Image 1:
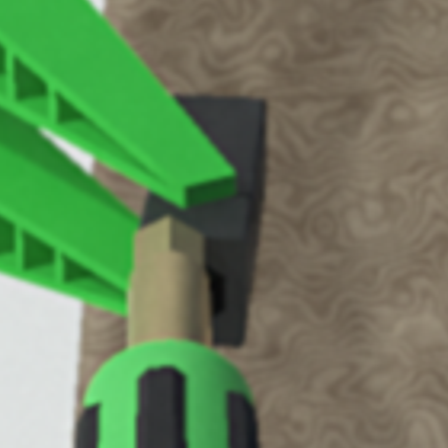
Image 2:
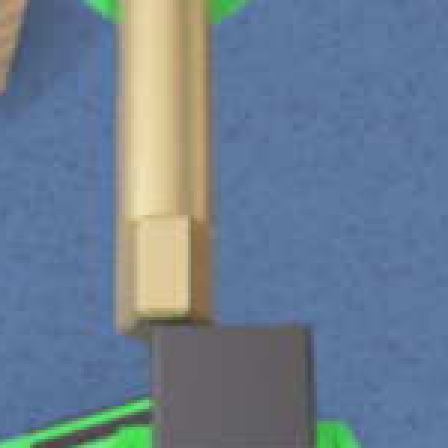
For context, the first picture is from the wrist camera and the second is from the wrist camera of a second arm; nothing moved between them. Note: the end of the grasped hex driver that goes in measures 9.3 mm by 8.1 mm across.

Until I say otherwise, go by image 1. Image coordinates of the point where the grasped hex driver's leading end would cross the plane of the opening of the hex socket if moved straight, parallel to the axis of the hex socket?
(169, 246)
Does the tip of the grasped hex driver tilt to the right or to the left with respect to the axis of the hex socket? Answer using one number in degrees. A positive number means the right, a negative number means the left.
-6
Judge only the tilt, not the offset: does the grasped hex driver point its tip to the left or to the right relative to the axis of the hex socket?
left
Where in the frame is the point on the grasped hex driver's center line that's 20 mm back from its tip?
(169, 328)
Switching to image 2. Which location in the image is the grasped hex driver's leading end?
(166, 331)
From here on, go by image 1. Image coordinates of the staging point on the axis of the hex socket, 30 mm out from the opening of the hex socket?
(167, 414)
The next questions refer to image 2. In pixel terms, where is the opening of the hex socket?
(231, 348)
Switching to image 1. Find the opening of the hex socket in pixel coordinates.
(191, 292)
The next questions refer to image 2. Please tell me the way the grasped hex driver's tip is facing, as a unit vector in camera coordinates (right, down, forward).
[0.04, 0.91, -0.40]
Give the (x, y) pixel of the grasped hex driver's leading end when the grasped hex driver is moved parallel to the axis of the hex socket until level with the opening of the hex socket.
(166, 340)
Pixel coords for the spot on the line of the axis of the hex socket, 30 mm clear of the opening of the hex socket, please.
(224, 62)
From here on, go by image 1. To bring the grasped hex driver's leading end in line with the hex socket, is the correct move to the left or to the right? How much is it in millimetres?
right, 3.7 mm
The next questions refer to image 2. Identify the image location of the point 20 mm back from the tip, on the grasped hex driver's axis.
(166, 145)
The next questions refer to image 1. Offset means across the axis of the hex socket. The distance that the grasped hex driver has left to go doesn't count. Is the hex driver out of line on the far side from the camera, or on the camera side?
On the camera side, 5.5 mm.
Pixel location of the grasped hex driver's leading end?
(168, 249)
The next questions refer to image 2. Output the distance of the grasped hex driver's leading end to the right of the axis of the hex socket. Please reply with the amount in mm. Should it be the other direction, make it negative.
-6.1
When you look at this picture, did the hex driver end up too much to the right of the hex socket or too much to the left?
left
